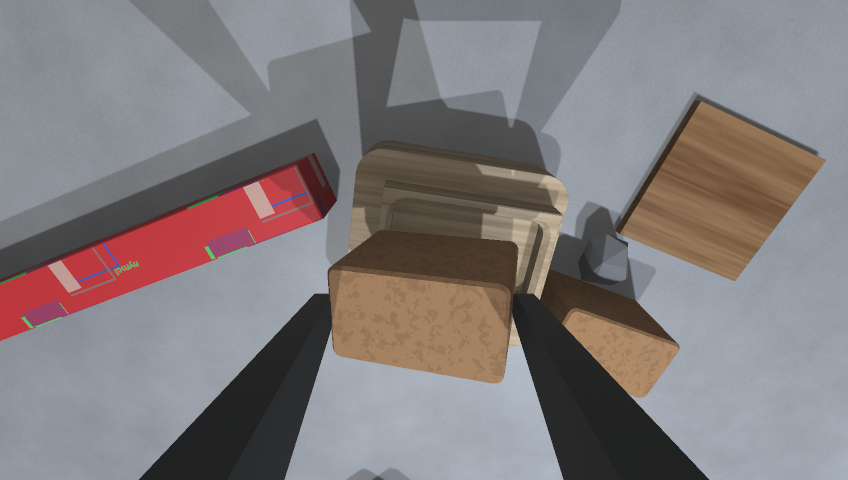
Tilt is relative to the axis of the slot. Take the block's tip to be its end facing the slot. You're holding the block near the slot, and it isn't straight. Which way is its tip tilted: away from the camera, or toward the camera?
away

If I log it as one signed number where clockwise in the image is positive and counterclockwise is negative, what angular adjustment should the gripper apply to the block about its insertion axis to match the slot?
9°

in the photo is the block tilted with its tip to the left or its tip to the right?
right

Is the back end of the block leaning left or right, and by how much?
Left, 15°

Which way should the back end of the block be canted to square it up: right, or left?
It should be canted right.

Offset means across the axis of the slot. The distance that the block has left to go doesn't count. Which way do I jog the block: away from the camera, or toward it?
toward

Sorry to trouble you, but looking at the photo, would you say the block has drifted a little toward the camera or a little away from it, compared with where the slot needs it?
away

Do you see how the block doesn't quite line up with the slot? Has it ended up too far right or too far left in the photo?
It's ended up too far left.
